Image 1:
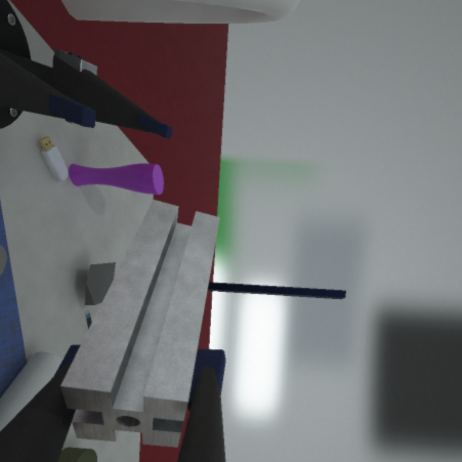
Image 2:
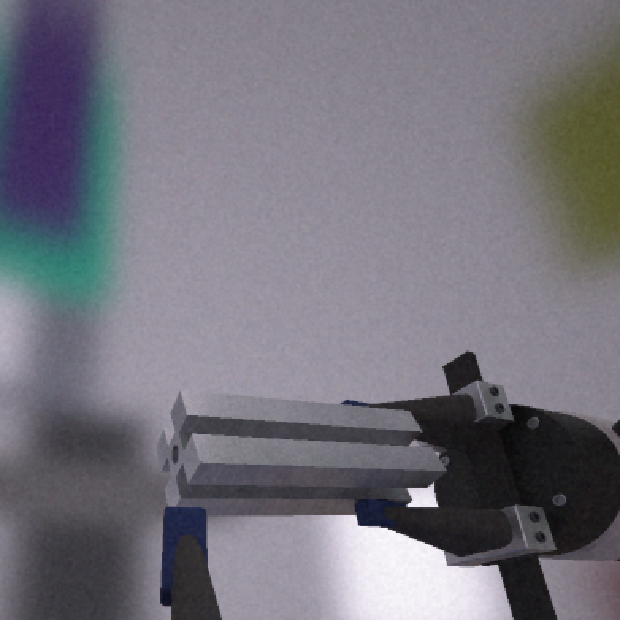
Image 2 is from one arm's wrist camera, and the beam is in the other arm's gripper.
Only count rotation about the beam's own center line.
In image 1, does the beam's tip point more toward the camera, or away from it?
away
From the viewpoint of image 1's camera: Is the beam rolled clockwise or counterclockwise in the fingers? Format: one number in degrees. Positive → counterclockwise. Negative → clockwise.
-16.1
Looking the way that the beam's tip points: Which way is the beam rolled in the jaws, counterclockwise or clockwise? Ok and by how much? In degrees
16.1 degrees clockwise
